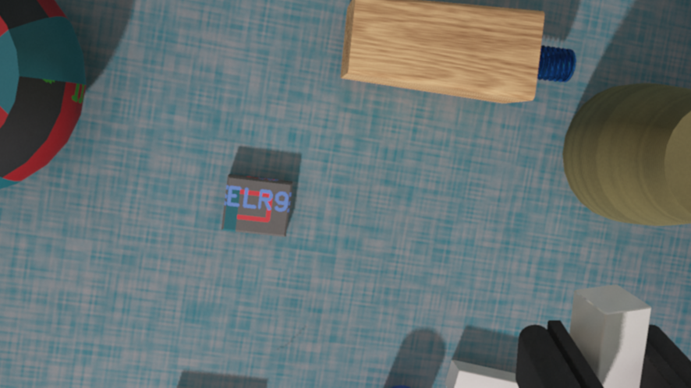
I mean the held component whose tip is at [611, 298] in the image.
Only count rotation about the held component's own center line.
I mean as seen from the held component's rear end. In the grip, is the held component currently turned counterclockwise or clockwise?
Clockwise
